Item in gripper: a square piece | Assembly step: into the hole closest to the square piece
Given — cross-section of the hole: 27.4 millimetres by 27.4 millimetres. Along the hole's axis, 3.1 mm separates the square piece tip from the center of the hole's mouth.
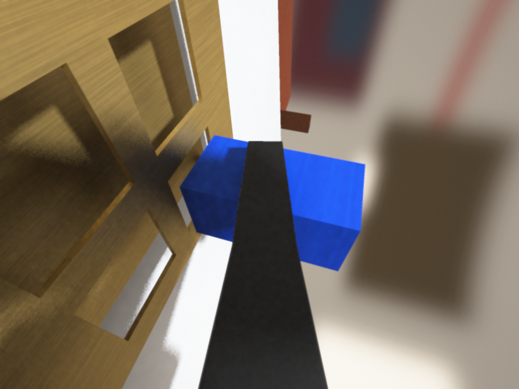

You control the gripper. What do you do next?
Shift the square piece 1.0 mm up in the image. Then guide it straight in.
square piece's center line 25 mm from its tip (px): (273, 200)
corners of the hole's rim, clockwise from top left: (207, 126), (218, 179), (189, 231), (167, 181)
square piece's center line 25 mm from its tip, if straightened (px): (273, 200)
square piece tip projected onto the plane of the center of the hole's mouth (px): (197, 182)
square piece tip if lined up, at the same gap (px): (206, 182)
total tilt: 0.1°
